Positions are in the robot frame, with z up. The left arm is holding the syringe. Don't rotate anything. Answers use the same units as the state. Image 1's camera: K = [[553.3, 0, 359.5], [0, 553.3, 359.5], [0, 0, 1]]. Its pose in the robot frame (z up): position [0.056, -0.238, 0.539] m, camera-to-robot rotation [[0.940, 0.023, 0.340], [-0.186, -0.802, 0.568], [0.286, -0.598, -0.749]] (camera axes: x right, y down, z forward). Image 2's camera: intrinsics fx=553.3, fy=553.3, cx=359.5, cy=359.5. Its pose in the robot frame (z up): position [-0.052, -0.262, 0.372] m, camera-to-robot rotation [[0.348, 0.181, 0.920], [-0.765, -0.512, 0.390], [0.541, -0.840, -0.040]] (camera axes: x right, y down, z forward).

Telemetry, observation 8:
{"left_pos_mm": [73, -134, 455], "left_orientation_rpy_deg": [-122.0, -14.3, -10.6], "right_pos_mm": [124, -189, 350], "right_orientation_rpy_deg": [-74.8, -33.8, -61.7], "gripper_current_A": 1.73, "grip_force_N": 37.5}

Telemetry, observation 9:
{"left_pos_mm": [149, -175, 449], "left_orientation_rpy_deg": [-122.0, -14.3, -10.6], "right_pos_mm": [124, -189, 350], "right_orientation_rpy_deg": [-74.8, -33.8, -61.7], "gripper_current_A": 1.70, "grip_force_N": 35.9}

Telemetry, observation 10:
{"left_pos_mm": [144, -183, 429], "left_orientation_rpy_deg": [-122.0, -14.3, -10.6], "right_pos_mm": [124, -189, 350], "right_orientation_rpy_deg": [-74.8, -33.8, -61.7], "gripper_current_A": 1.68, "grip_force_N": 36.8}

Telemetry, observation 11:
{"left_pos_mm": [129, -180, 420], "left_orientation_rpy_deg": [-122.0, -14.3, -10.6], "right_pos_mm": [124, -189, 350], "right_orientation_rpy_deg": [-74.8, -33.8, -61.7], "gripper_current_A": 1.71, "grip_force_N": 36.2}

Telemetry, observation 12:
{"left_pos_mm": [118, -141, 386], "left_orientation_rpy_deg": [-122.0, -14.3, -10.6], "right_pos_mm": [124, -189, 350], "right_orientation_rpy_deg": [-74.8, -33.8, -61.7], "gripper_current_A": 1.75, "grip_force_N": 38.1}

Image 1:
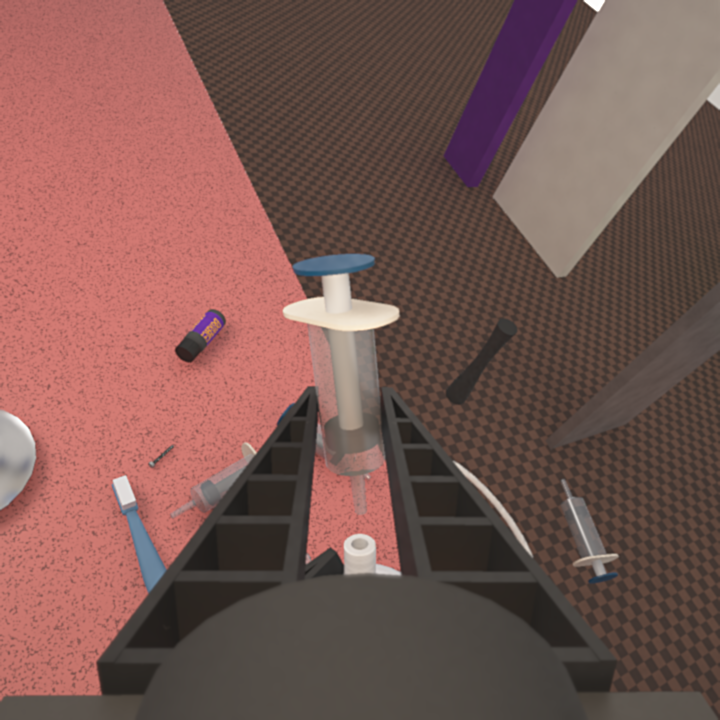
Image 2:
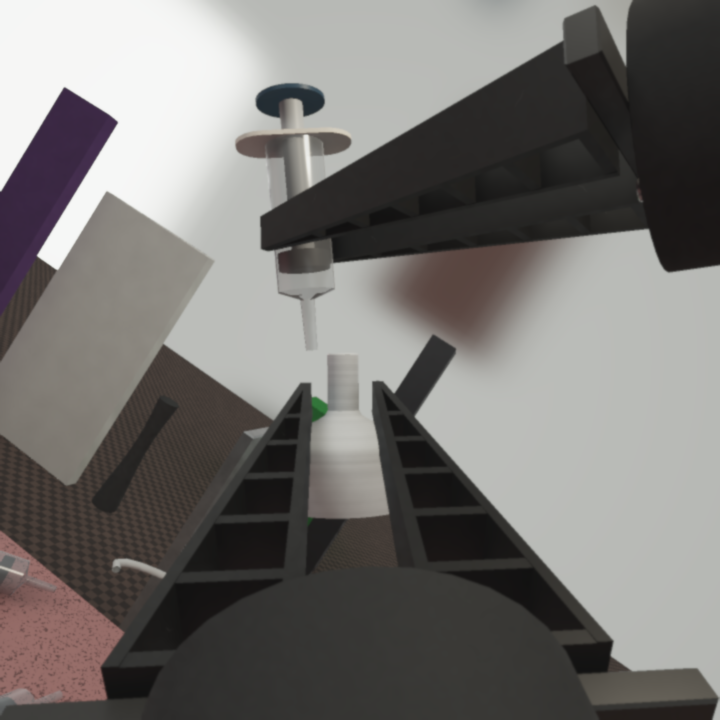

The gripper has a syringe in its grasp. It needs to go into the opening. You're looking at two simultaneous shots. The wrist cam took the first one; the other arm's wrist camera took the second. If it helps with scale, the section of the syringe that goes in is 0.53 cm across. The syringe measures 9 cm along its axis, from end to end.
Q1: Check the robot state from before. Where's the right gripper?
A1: [124, -189, 350]
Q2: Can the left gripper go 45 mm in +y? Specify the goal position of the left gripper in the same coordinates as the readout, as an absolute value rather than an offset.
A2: [118, -96, 386]
